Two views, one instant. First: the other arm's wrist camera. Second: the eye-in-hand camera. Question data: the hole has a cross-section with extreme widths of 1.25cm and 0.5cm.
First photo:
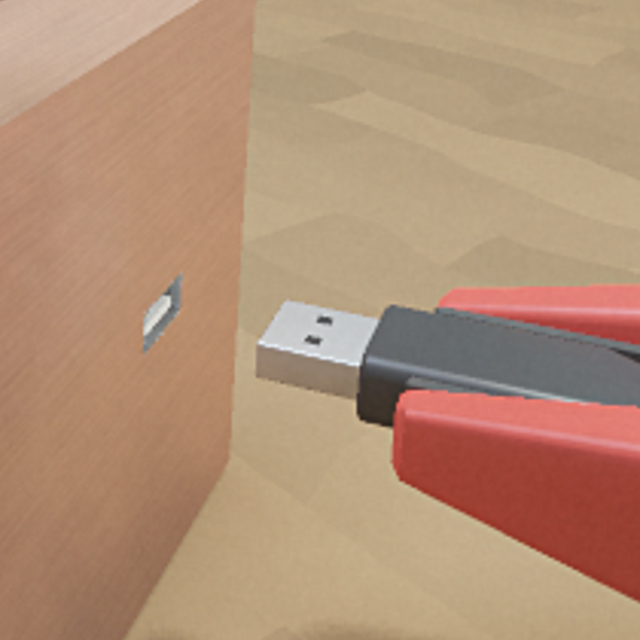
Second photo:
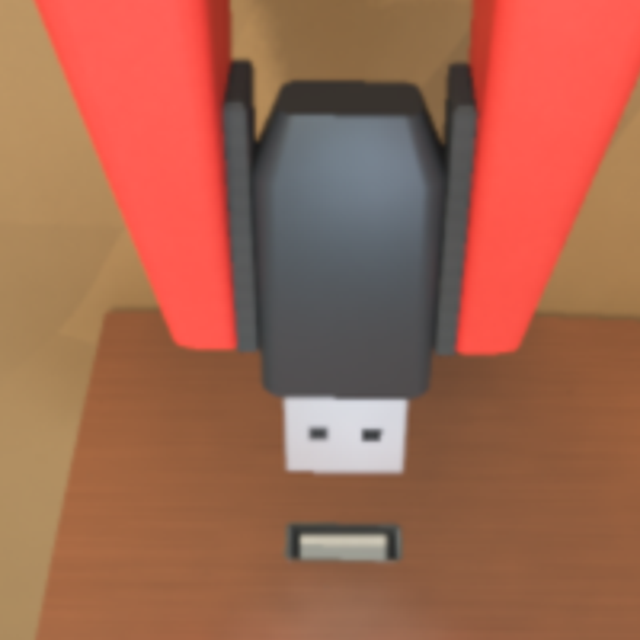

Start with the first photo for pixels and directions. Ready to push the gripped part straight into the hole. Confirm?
Yes. It's lined up and straight, so guide it straight in.
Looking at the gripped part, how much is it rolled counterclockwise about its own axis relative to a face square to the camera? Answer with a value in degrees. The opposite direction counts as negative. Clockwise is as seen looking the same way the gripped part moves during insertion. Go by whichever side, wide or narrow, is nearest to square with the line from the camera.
29
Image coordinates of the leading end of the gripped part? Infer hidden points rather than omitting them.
(270, 337)
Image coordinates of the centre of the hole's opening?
(162, 312)
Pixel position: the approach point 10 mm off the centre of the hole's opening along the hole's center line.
(241, 329)
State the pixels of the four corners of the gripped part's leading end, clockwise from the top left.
(285, 299), (283, 332), (254, 378), (256, 342)
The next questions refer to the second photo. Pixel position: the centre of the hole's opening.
(343, 542)
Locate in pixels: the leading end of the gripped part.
(344, 457)
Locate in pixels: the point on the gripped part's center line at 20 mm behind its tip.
(347, 307)
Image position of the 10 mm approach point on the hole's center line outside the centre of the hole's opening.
(344, 481)
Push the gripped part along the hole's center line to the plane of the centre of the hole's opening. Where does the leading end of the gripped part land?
(343, 541)
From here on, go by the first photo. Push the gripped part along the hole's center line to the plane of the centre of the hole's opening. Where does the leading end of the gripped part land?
(162, 313)
